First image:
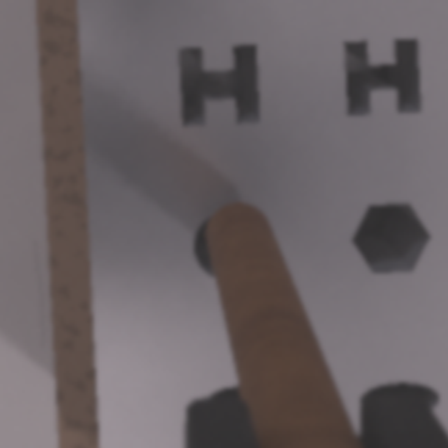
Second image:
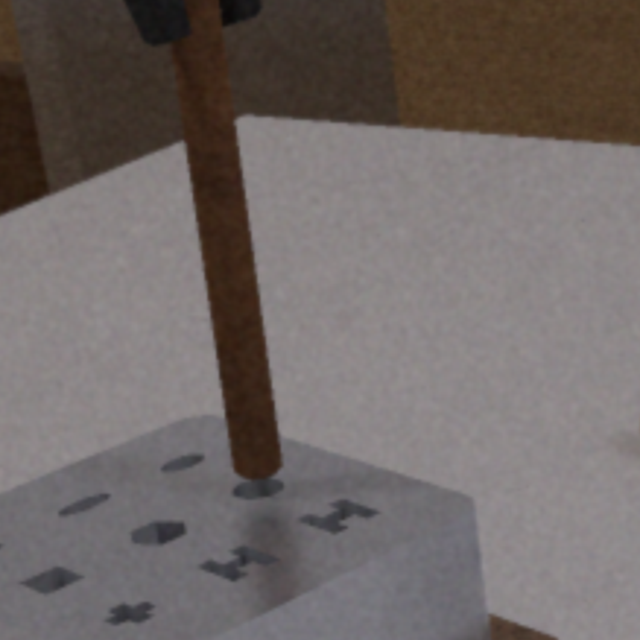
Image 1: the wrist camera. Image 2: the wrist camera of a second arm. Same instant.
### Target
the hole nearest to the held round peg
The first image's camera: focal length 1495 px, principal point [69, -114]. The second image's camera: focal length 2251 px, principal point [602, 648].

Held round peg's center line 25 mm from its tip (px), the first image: [261, 307]
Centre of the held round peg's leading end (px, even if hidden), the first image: [238, 233]
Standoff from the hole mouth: 3.0 mm
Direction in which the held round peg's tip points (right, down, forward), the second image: [0.07, 0.90, 0.43]
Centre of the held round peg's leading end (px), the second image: [259, 473]
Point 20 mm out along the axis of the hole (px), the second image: [234, 344]
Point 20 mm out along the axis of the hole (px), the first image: [251, 300]
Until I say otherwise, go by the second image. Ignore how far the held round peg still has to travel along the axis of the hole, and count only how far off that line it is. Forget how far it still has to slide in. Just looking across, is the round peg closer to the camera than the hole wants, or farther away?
closer
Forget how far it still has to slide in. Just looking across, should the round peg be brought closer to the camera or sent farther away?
farther away
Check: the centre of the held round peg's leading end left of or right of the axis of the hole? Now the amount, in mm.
0.4 mm right
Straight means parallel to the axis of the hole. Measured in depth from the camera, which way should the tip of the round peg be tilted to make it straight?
Away from the camera
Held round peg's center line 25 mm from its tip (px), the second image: [232, 286]
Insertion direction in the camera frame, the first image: [0.00, 0.01, 1.00]
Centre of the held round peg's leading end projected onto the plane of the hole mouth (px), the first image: [235, 226]
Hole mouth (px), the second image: [258, 488]
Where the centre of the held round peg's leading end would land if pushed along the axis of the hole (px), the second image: [262, 494]
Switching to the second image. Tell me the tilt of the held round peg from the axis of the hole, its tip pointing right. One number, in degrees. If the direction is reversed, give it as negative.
-1
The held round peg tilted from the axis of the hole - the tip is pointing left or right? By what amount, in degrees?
1° left
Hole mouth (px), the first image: [227, 246]
